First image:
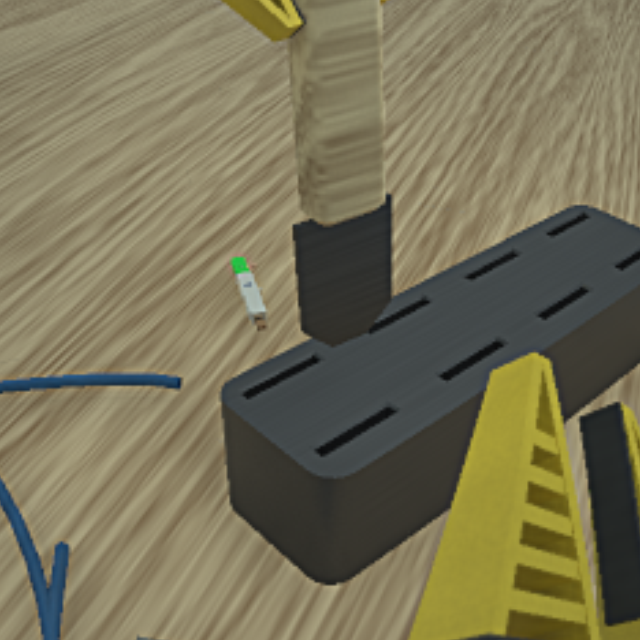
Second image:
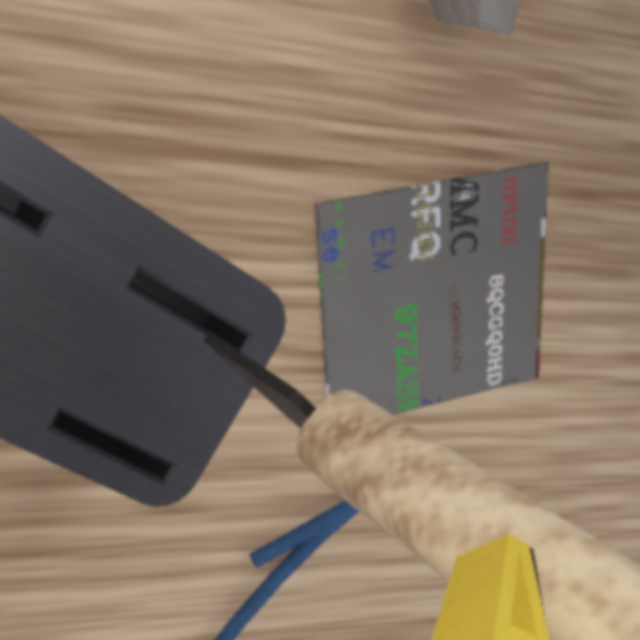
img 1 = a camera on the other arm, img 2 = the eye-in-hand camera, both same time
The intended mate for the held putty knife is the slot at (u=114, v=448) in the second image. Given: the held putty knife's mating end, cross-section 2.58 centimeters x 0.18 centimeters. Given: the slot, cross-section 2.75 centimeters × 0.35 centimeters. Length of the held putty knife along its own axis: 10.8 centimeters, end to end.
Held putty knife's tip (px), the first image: (348, 339)
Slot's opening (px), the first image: (281, 374)
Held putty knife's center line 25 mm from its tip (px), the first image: (345, 256)
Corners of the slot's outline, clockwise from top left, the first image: (240, 391), (313, 353), (321, 358), (248, 397)
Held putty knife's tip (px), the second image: (235, 367)
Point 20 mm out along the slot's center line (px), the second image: (144, 483)
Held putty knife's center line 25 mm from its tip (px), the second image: (303, 414)
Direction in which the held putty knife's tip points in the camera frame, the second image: [-0.43, -0.42, 0.80]
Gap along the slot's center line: 27.3 mm
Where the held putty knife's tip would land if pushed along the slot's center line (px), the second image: (183, 330)
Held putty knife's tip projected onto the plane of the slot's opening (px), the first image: (346, 421)
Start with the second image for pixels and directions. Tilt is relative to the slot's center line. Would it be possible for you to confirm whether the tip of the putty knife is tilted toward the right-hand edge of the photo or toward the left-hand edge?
It is tilted toward the left-hand edge.
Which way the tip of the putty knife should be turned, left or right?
It should be turned to the right.
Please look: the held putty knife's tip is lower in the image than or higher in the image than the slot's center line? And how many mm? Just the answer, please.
23.0 mm higher
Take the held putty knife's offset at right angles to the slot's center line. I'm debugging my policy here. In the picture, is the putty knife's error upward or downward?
Upward
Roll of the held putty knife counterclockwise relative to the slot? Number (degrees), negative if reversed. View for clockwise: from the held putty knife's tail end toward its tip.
-11
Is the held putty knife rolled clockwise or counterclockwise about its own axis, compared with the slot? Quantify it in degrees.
11 degrees clockwise
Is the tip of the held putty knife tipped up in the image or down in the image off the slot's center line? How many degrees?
2 degrees up
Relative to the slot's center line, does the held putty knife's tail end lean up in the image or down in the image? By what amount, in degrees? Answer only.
2 degrees down
